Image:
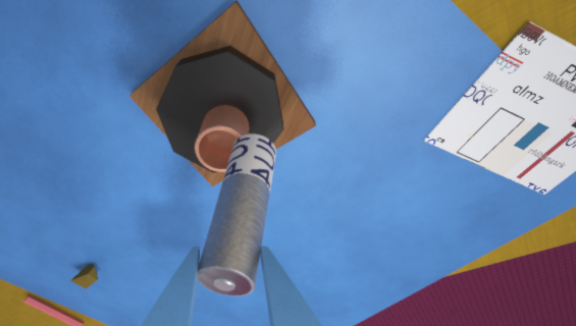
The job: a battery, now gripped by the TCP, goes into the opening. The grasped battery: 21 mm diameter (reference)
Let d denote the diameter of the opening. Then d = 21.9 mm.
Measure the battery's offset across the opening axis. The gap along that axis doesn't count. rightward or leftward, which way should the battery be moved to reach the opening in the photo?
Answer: leftward

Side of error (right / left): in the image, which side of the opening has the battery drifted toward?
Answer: Right

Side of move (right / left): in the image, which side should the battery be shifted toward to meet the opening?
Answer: Left

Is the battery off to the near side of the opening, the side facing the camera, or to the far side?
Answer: near

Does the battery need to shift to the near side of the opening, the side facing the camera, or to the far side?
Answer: far

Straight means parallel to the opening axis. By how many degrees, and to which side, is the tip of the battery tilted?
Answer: 4° to the right

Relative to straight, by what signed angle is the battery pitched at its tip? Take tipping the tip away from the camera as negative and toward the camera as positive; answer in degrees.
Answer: +13°

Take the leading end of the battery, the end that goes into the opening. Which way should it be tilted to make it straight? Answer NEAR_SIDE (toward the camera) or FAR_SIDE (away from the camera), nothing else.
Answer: FAR_SIDE

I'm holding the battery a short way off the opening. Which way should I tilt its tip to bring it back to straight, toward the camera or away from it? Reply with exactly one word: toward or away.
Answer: away
